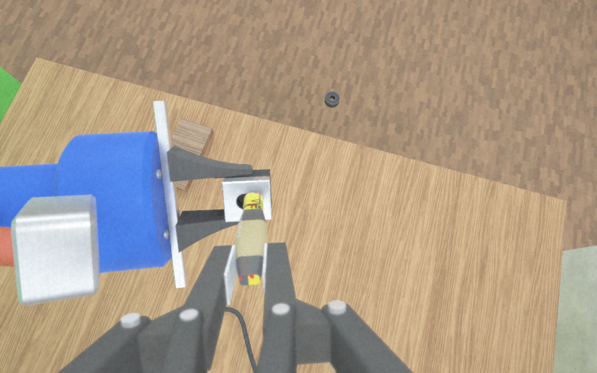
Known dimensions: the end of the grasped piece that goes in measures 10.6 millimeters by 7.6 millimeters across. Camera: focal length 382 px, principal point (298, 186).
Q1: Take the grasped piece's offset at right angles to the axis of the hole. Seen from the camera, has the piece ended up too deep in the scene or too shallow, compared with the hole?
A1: Too shallow

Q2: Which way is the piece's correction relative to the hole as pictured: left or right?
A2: Left

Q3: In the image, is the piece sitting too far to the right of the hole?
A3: Yes

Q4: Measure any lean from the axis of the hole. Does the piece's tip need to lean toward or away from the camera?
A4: It needs to lean away from the camera.

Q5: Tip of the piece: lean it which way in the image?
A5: Right

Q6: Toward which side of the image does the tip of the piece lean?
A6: Left
